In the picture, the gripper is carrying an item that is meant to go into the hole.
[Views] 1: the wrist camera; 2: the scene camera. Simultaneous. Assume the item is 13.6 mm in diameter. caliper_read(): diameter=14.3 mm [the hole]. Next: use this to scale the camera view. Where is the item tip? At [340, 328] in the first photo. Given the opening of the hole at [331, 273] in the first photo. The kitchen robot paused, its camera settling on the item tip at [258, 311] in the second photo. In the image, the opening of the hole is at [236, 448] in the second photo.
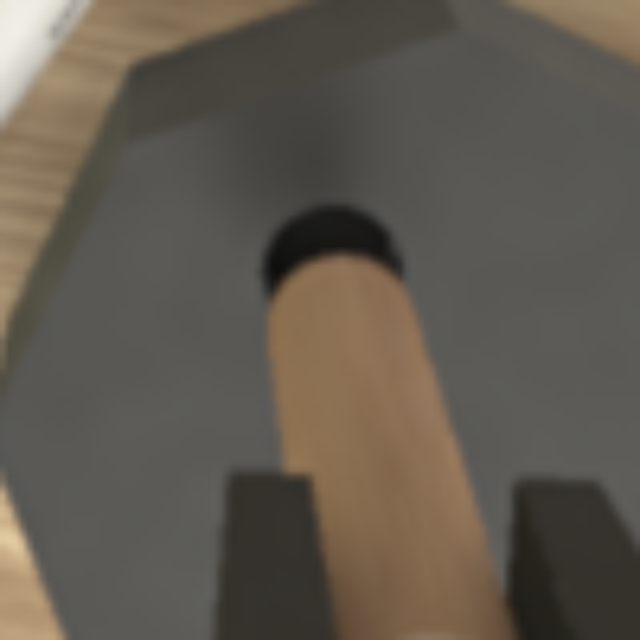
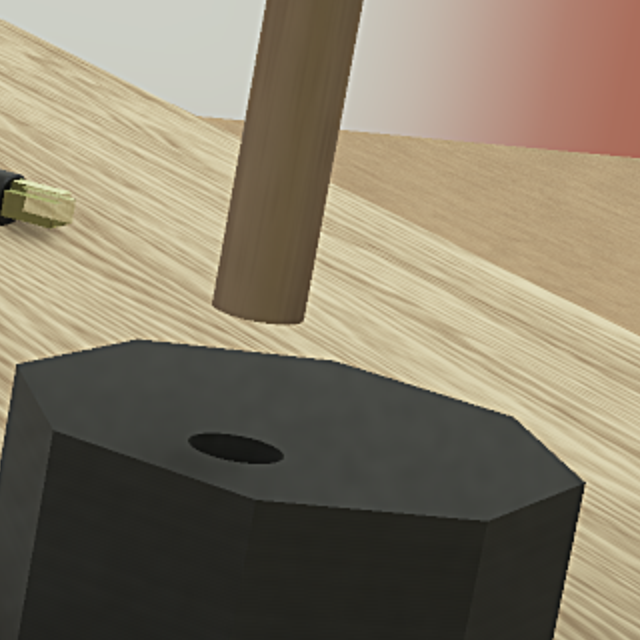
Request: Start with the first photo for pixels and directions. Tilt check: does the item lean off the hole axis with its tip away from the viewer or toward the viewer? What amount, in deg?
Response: 0.0°

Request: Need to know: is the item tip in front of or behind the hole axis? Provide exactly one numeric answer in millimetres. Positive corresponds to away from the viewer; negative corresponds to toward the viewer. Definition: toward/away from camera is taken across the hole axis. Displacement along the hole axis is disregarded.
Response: -1.2

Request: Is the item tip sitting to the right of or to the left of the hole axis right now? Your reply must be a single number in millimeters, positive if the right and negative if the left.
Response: -0.3

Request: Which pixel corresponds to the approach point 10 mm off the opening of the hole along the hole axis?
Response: [338, 303]

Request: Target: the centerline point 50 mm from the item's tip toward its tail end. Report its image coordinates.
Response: [388, 540]

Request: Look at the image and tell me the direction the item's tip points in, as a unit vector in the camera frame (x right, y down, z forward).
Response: [0.03, -0.38, 0.92]

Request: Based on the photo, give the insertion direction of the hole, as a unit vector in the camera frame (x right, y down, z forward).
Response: [0.03, -0.38, 0.92]

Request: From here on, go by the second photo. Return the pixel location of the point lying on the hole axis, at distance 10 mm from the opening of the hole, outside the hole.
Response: [248, 383]

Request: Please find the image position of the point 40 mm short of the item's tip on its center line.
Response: [307, 40]

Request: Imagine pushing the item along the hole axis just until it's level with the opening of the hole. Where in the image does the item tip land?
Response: [232, 450]

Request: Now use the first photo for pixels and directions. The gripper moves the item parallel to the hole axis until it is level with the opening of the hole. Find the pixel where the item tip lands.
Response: [326, 262]

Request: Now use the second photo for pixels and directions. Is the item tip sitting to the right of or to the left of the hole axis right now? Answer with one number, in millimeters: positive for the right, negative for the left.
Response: -0.4
